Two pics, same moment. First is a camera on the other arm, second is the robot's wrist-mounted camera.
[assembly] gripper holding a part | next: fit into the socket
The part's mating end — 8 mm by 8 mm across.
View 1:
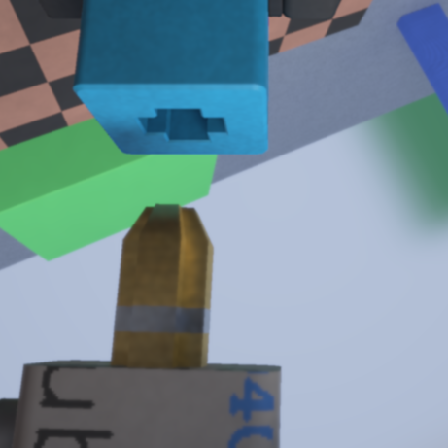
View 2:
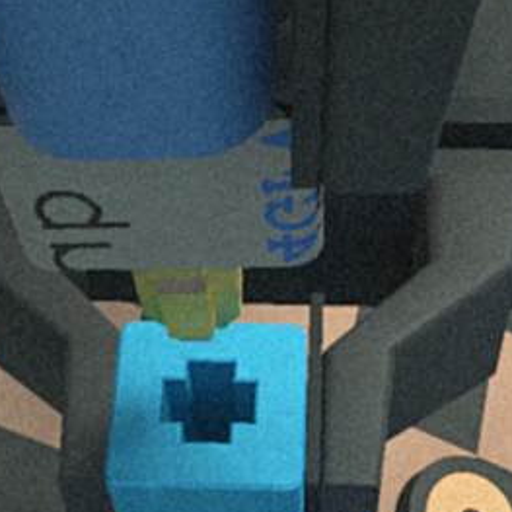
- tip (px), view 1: [172, 209]
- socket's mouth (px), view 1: [183, 126]
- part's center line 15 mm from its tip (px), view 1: [160, 371]
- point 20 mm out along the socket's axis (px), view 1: [172, 320]
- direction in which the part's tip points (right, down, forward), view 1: [0.03, -0.97, 0.26]
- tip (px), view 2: [198, 318]
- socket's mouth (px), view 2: [207, 400]
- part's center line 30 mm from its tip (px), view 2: [142, 41]
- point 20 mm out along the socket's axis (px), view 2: [186, 264]
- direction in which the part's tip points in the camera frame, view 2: [0.04, 0.41, 0.91]
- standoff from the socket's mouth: 10 mm
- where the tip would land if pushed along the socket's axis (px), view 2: [207, 379]
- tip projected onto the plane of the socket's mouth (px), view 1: [177, 117]
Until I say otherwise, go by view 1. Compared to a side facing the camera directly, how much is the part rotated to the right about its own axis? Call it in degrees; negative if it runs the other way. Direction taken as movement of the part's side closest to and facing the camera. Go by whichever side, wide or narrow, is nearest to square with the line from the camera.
-13
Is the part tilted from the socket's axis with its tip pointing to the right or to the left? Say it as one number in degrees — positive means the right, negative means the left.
1
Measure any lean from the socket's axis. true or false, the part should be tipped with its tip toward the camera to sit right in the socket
false
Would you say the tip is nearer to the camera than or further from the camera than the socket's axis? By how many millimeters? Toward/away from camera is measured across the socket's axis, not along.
nearer, 2 mm
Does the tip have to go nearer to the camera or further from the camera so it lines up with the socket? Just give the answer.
further
